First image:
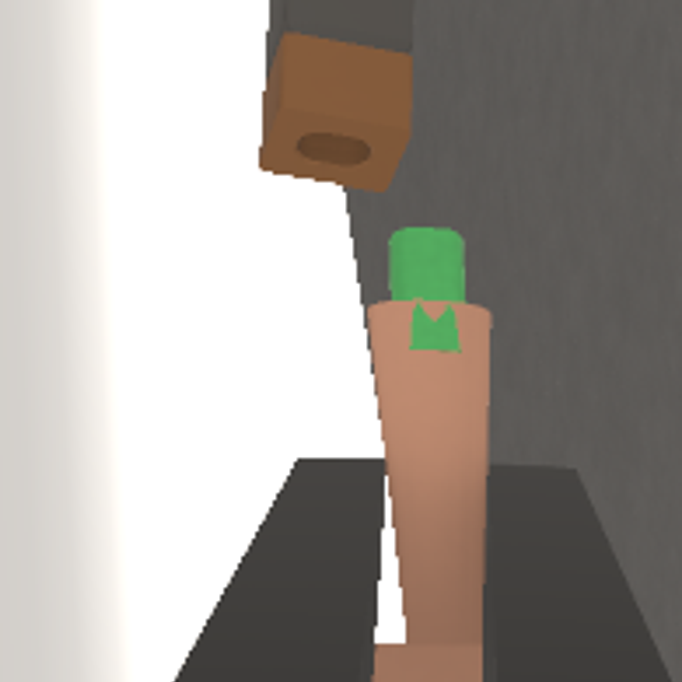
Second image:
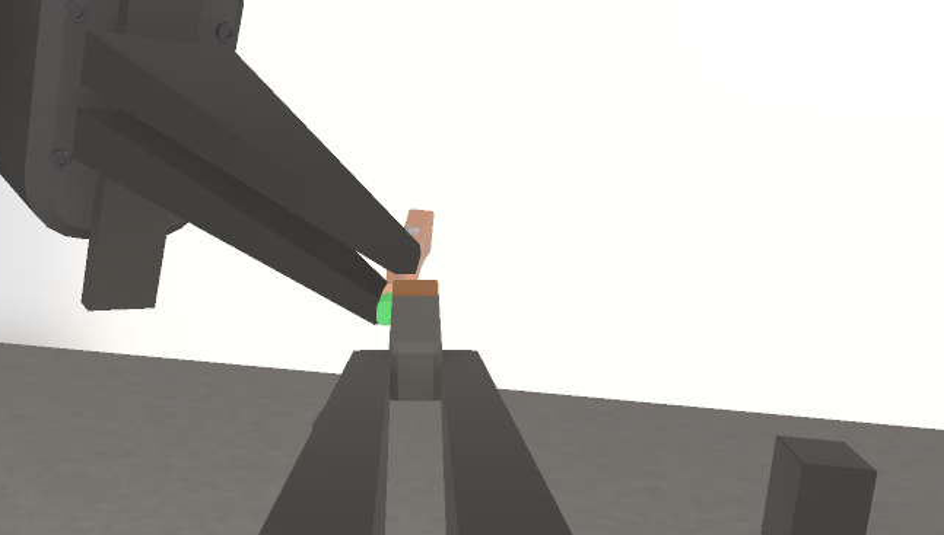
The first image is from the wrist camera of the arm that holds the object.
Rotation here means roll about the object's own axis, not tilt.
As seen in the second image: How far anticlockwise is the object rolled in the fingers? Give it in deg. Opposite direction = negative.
+10
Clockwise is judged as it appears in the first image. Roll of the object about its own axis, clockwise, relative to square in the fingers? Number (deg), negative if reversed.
+10
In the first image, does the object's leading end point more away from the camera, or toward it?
Away
